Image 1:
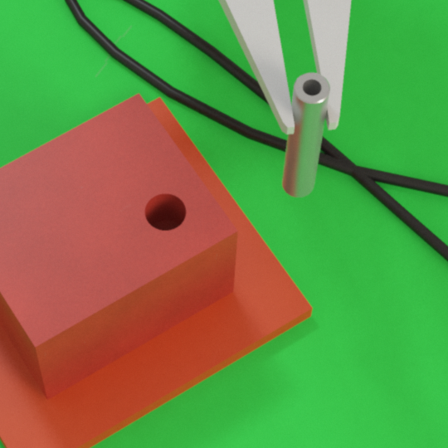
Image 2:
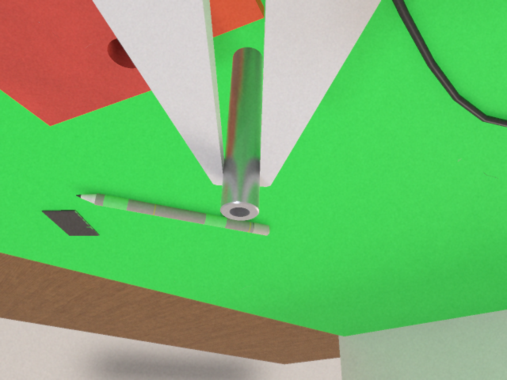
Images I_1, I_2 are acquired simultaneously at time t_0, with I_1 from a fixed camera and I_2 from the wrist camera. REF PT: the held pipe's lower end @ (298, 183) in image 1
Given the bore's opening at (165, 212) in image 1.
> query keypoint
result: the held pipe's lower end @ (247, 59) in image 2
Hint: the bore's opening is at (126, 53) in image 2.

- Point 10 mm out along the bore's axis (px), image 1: (165, 195)
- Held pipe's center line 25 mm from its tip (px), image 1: (304, 138)
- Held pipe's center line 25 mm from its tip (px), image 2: (244, 124)
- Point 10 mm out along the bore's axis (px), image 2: (120, 77)
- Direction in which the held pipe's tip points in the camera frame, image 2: [0.03, -0.86, 0.51]
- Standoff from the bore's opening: 4.0 mm
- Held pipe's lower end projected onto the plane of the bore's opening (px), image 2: (248, 50)
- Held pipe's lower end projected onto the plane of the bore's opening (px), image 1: (297, 189)

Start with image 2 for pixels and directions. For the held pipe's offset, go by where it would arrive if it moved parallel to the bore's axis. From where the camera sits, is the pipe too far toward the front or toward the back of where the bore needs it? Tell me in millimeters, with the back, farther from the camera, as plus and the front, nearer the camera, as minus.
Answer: -12.2 mm

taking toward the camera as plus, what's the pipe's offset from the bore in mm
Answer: +12.2 mm

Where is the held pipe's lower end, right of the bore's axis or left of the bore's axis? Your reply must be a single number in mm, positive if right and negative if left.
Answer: 35.4

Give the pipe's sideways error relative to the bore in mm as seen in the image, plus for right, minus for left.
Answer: +35.4 mm
